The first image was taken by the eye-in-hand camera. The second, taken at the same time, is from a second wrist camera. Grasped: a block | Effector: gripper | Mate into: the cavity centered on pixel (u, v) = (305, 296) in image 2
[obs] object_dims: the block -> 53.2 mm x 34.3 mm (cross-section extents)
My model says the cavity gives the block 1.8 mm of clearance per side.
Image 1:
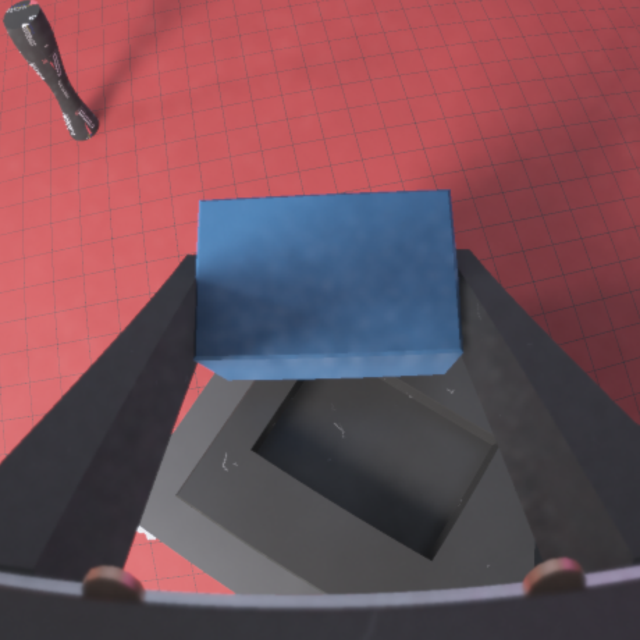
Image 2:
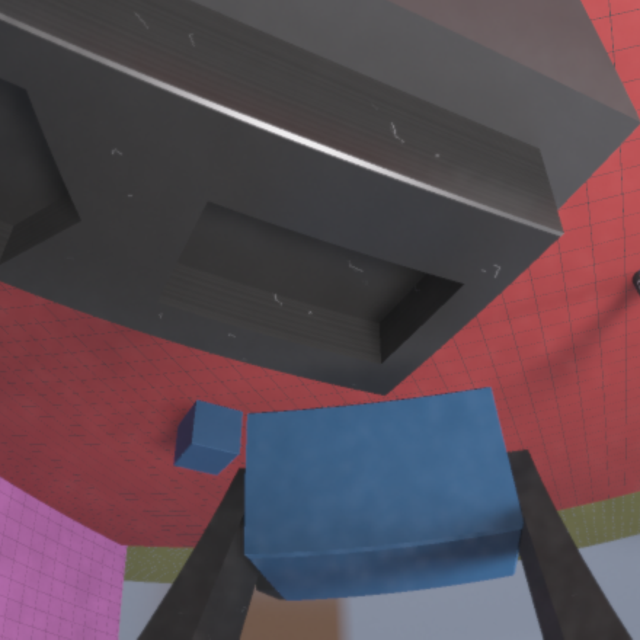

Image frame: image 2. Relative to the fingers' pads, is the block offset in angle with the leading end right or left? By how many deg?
left, 3.1°

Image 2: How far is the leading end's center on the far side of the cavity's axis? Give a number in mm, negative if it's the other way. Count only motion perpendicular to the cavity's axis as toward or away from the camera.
30.6

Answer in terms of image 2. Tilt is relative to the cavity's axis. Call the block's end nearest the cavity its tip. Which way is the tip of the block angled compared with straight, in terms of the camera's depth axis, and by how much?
Away from the camera, 5.3°

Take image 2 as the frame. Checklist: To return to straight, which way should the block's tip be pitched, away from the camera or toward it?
The tip should be pitched 5.3° toward the camera.

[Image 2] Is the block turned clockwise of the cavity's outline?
No.

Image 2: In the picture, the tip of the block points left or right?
left

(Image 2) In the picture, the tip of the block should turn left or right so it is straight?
right
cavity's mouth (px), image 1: [378, 447]
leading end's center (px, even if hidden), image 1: [333, 310]
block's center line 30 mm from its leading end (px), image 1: [326, 277]
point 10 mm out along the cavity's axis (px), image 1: [381, 443]
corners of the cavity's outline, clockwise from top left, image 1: [326, 335], [502, 440], [432, 561], [250, 449]
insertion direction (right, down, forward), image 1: [0.02, 0.38, 0.92]
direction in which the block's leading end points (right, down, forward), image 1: [0.07, 0.30, 0.95]
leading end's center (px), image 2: [376, 437]
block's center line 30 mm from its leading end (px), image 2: [390, 554]
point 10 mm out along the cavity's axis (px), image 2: [304, 335]
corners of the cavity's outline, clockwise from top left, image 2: [207, 200], [464, 283], [381, 364], [157, 301]
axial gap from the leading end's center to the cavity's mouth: 19.8 mm
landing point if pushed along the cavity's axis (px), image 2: [373, 366]
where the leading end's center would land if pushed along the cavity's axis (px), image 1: [333, 332]

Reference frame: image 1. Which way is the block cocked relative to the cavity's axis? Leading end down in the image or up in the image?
up

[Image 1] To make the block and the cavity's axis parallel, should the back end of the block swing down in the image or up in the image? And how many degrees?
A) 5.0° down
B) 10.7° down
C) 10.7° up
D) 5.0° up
D

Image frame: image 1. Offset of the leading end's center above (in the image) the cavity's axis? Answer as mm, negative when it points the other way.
32.2

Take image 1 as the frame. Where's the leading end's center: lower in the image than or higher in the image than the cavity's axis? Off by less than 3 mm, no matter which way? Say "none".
higher
